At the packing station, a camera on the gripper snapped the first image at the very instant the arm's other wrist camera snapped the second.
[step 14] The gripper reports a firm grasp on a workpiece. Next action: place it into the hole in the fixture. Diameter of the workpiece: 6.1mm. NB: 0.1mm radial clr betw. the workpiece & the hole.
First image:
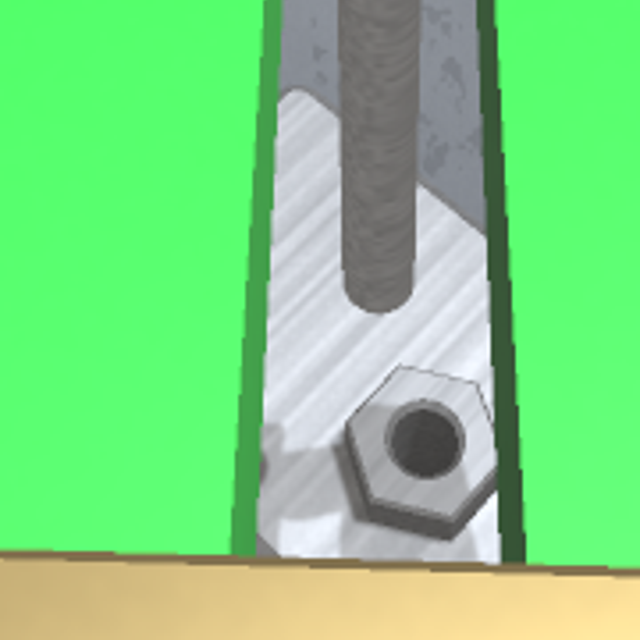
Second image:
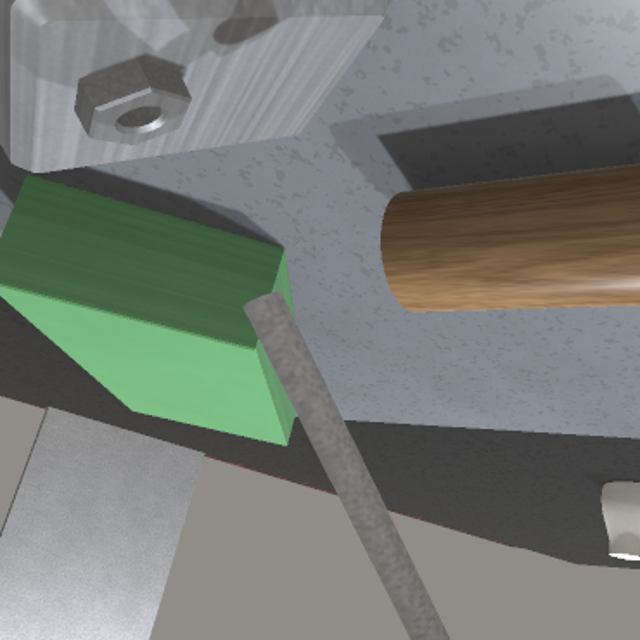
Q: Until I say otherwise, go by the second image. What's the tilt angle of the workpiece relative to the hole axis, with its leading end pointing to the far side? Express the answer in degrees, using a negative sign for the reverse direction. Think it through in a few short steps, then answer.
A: If it were straight, the workpiece would be seen about 81° from end-on
It's seen about 81° from end-on
Its rear end leans 81 - 81 = 0°
Answer: 0
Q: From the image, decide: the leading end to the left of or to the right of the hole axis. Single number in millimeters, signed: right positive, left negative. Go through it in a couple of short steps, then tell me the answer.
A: Leading end at (262, 299), hole at (142, 120)
Gap along the axis ≈ 28.8 mm
Pushed straight in, it lands at (165, 104)
Its miss has a component of 28.1 px right
Scale that way ≈ 7.31 px/mm
Offset = 28.1 / 7.31 = 3.8 mm
Answer: 3.8
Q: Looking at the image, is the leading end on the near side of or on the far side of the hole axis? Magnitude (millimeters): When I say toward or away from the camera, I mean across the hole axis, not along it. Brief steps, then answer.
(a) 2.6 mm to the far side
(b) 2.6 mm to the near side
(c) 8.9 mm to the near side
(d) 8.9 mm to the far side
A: The second image: leading end at (262, 299), hole at (142, 120)
The first image: leading end at (378, 279), hole at (425, 438)
Let g be the gap along the axis, d the offset away from the second image's camera, and s the offset to the right in the second image
s ≈ 3.9 mm
In the second image it looks 25.5 mm out along the axis: 0.92 g + 0.4 d - 0.01 s = 25.5
In the first image it looks 11.7 mm out along the axis: 0.45 g + 0.86 d + 0.24 s = 11.7
Solving: g = 28.9 mm, d = -2.6 mm
Answer: b
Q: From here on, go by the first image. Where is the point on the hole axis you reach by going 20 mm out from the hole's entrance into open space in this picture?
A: (428, 325)
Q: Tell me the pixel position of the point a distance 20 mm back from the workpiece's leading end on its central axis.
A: (378, 140)
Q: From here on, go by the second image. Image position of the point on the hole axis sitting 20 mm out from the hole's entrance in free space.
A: (210, 255)
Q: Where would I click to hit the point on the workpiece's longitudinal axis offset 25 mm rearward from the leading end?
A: (335, 448)
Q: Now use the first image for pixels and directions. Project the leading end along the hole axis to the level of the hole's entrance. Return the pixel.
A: (377, 448)
